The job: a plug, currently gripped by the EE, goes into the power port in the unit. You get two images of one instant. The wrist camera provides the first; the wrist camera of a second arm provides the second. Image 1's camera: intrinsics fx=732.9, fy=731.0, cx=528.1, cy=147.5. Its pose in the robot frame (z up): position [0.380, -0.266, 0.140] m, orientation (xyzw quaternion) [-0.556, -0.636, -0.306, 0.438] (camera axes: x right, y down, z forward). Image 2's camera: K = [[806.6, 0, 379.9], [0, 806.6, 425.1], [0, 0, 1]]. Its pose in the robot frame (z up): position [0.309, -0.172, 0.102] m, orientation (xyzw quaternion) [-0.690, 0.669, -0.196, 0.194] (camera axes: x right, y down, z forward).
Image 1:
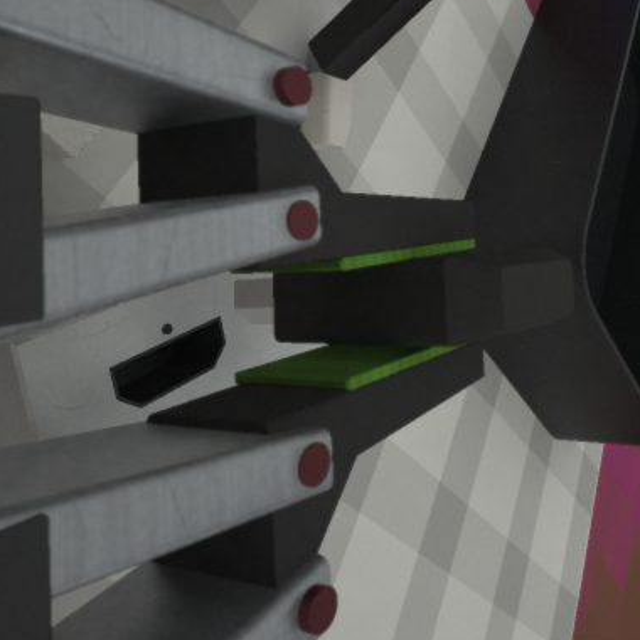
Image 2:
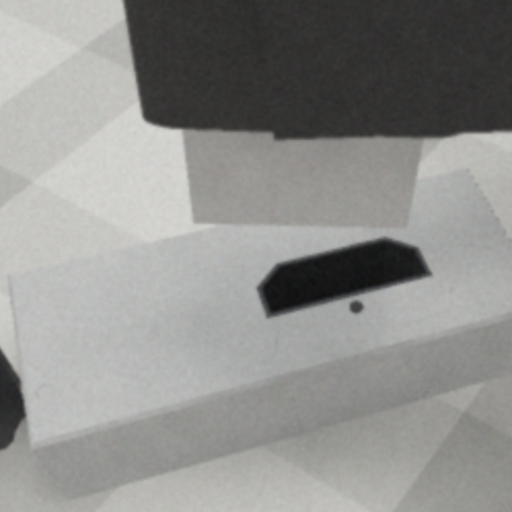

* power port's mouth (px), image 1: (174, 363)
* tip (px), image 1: (287, 297)
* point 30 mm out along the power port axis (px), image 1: (293, 368)
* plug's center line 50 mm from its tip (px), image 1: (516, 291)
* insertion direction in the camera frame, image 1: [-0.90, 0.10, 0.43]
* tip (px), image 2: (300, 202)
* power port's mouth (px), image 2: (341, 273)
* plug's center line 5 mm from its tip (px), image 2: (302, 166)
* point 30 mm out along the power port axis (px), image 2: (333, 89)
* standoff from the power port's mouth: 24.5 mm
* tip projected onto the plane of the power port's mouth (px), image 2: (314, 339)
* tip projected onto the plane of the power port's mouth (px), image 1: (193, 298)

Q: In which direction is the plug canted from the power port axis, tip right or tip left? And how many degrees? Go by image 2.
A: left, 6°

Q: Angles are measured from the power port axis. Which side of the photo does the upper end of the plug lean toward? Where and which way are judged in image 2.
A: The right.

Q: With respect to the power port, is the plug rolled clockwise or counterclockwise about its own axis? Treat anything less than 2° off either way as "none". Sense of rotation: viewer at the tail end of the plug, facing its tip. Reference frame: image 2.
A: clockwise

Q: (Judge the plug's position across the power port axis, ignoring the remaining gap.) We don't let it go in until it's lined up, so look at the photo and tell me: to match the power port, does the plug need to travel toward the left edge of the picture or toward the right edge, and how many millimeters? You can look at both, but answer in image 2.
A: Toward the right edge, 4.4 mm

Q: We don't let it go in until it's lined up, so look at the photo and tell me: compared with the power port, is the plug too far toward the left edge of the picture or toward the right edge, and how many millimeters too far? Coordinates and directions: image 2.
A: Toward the left edge, 4.4 mm

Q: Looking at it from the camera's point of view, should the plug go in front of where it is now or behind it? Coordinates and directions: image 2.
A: behind

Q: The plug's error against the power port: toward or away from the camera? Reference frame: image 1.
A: Away
